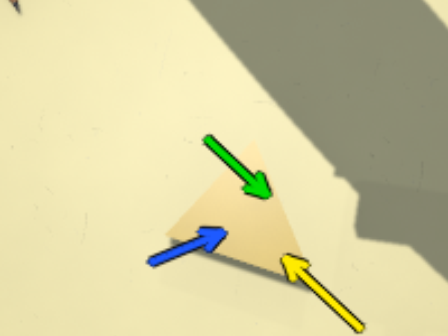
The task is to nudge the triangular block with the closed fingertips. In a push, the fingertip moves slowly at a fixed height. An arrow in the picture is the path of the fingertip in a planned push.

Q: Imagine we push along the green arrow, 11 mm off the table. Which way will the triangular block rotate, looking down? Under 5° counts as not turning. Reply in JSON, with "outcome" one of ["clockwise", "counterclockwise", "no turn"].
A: {"outcome": "clockwise"}
